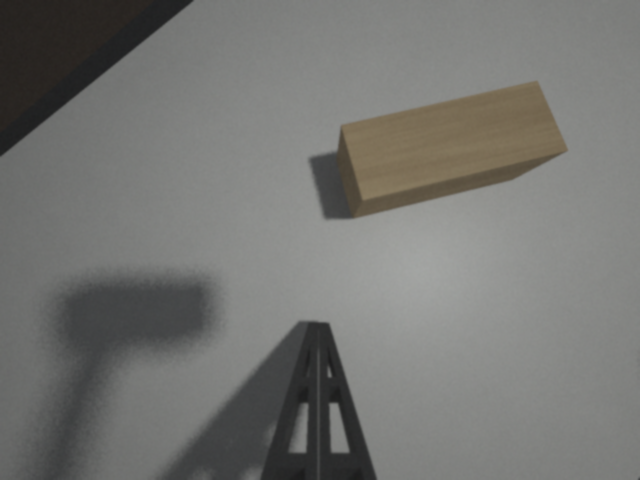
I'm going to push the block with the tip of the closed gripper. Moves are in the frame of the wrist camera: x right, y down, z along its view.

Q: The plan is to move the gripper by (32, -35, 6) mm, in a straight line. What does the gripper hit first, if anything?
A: Nothing
